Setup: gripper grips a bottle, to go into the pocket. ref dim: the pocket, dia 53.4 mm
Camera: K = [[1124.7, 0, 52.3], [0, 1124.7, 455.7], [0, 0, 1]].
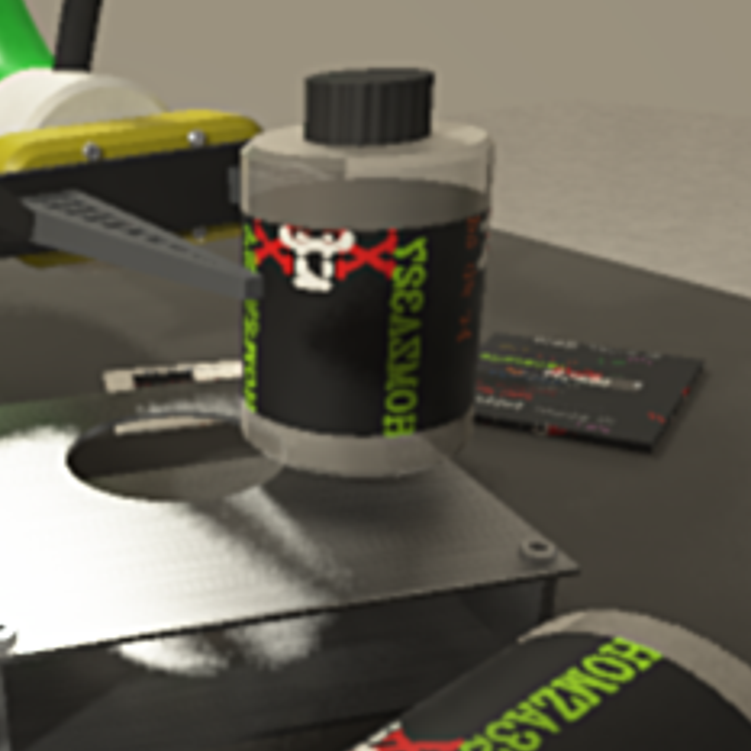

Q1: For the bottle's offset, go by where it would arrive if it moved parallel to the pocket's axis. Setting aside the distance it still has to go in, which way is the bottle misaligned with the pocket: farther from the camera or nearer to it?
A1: Nearer
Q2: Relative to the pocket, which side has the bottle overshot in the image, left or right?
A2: Right
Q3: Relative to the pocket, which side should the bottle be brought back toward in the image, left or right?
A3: Left
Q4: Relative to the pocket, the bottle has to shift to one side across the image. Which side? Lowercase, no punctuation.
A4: left
